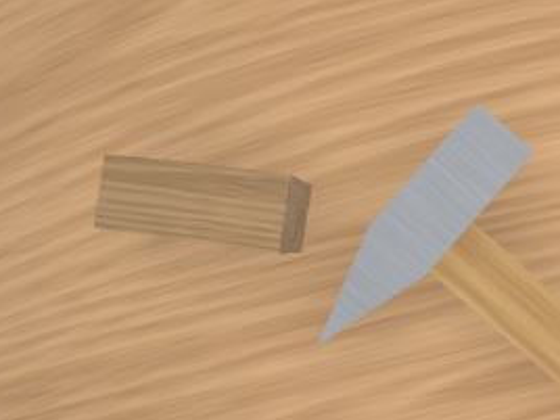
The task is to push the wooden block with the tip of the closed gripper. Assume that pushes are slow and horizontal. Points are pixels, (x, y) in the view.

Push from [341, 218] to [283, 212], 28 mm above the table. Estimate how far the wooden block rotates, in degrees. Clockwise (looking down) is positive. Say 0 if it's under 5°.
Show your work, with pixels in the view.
In the view, it goes mostly left.
The center of mass is at [205, 204]. Projected to the push's height, it's at [200, 203].
The push's line passes through the center of mass.
Pushing left, through the center of mass, slides it with almost no turn.
Answer: 0
